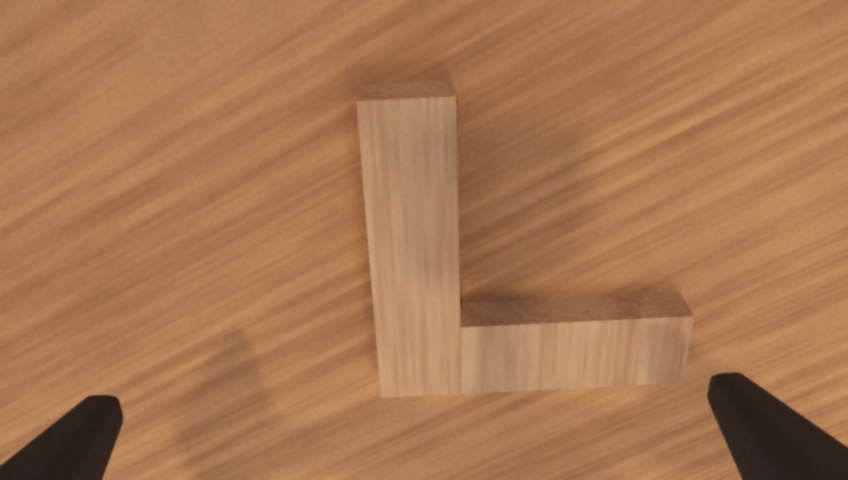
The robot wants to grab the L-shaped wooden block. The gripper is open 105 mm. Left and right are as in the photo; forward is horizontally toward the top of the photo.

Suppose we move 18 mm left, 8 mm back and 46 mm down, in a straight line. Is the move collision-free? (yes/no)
yes

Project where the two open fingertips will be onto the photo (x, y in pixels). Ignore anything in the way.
[109, 304] and [560, 289]

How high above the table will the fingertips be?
25 mm

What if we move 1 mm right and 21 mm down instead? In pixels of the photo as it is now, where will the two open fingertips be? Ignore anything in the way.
[156, 338] and [676, 319]
